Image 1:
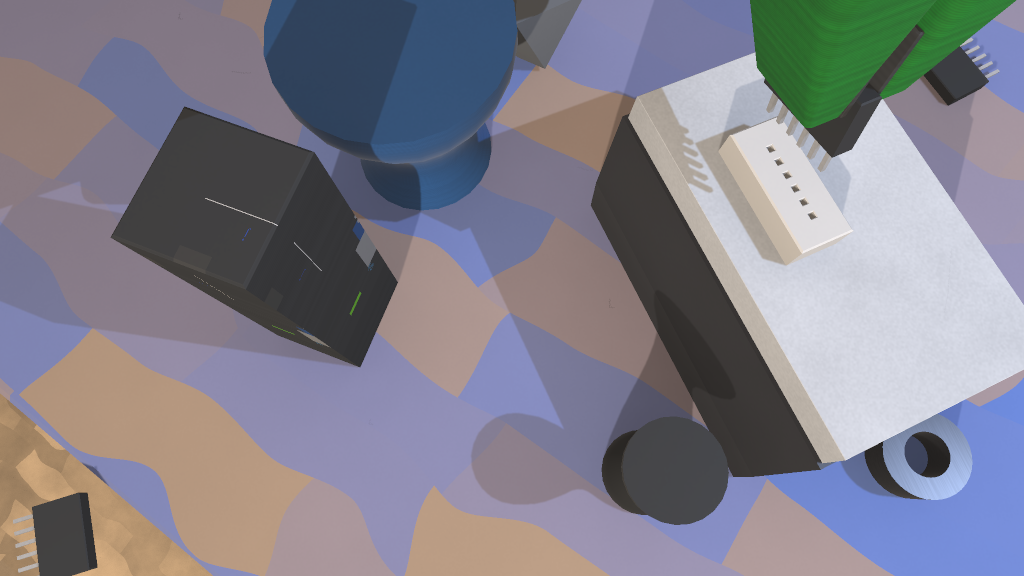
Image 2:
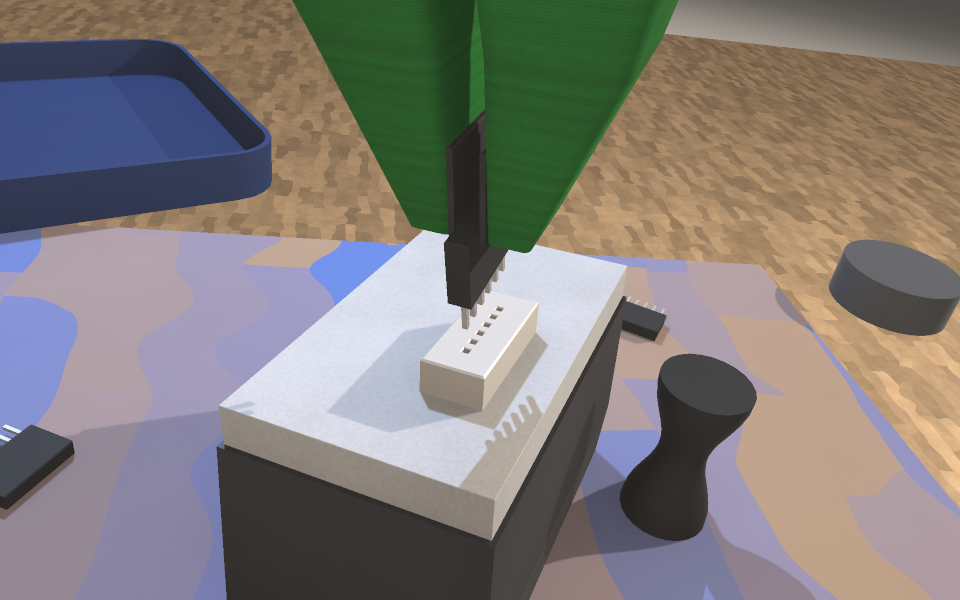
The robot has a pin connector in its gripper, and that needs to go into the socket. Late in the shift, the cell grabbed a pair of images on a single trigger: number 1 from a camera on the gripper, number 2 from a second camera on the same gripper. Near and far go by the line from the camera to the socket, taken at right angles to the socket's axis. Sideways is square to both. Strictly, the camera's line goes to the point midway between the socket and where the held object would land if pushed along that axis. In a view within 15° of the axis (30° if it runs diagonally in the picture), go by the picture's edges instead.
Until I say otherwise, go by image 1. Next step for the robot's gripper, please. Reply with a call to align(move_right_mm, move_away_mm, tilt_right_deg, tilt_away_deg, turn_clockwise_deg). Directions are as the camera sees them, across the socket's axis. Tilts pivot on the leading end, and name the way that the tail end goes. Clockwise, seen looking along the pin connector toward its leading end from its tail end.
align(5.5, -0.3, 12, -4, 0)
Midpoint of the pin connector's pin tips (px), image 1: (794, 139)
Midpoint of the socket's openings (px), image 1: (791, 181)
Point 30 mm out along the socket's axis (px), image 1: (868, 104)
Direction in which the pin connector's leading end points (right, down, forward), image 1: [0.05, 0.48, 0.88]
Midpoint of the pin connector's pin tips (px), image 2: (484, 297)
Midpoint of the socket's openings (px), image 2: (483, 328)
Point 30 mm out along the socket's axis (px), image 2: (491, 191)
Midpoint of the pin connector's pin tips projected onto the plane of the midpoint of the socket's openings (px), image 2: (481, 343)
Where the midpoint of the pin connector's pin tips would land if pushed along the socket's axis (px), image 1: (772, 164)
